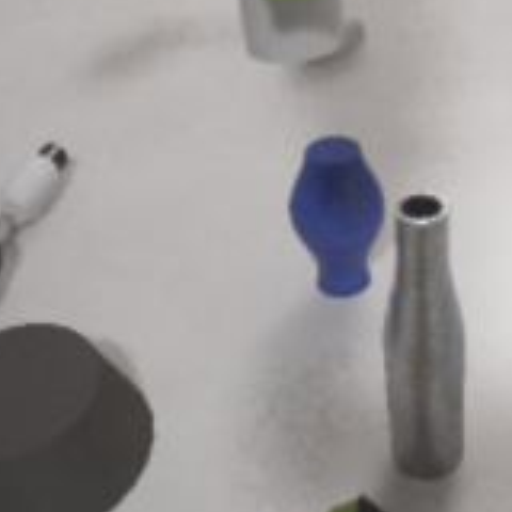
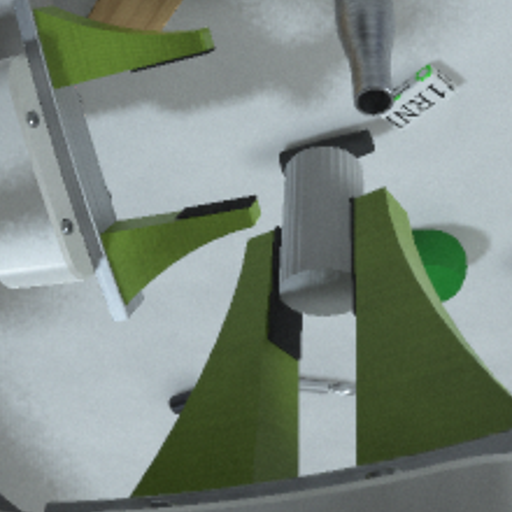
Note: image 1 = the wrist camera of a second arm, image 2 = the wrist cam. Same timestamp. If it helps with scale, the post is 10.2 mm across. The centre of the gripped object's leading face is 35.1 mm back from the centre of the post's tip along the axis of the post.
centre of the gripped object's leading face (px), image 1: x=295, y=43
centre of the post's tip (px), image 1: x=421, y=206
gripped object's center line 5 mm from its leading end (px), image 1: x=291, y=12
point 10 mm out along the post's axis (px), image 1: x=420, y=159
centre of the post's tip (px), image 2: x=374, y=101
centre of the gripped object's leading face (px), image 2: x=324, y=173
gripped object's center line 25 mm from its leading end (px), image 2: x=323, y=280
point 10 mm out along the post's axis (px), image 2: x=377, y=131
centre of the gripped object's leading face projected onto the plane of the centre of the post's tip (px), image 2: x=320, y=55
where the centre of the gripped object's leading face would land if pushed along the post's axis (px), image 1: x=313, y=230
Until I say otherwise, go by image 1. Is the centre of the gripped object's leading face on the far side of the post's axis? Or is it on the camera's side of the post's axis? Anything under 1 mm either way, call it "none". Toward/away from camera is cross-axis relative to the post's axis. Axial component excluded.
camera's side
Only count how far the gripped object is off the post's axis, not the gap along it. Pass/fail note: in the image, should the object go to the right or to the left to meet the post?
To the right
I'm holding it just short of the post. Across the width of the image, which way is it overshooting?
To the left.
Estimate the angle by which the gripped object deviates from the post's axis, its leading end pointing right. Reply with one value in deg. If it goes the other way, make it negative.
3
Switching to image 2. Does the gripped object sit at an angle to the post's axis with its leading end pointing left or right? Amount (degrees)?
right, 1°
